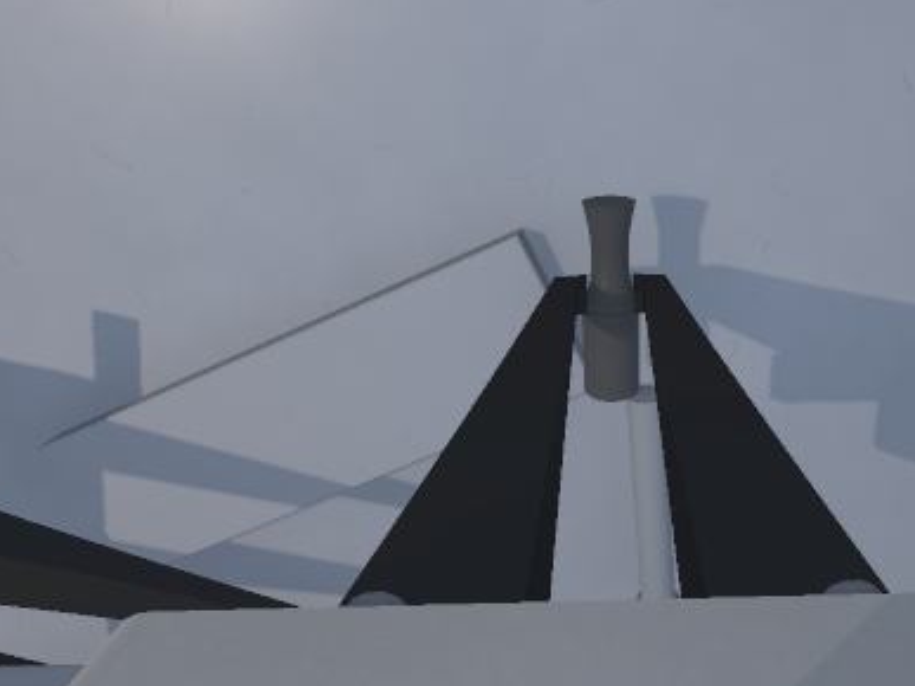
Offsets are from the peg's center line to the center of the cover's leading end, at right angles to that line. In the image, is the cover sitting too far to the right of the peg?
No
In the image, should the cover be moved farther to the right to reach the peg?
Yes
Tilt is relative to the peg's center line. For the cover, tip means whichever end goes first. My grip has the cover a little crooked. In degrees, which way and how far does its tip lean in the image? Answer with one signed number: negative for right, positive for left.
3°
